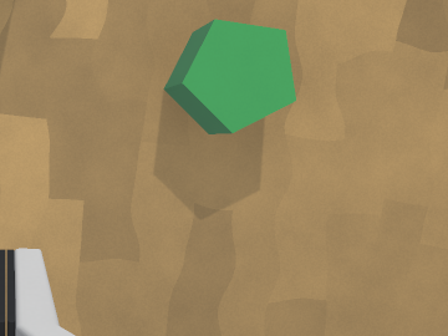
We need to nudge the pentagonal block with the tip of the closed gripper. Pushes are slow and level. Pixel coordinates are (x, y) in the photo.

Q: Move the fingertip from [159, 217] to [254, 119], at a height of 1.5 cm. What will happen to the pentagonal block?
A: It slides, and turns counterclockwise by about 25° (seen from above).
